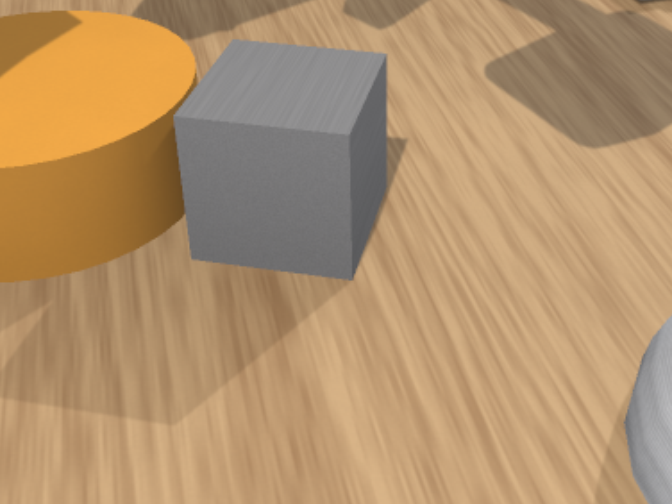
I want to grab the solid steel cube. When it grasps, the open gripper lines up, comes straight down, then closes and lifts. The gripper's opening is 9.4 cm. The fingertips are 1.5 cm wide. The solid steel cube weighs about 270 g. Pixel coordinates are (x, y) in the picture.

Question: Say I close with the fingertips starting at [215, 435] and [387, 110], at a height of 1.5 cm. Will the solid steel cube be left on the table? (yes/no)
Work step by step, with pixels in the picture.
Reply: Way in: clear.
The fingers overlap it by 1.8 cm from their tips.
Width at the pads: 3.3 cm
Once gripped, the pads press on it about 5° from head-on.
Weight: about 270 g
Center of mass: [290, 155], 1.3 cm horizontally from the middle of where it's gripped
The pads can hold that.
Answer: no
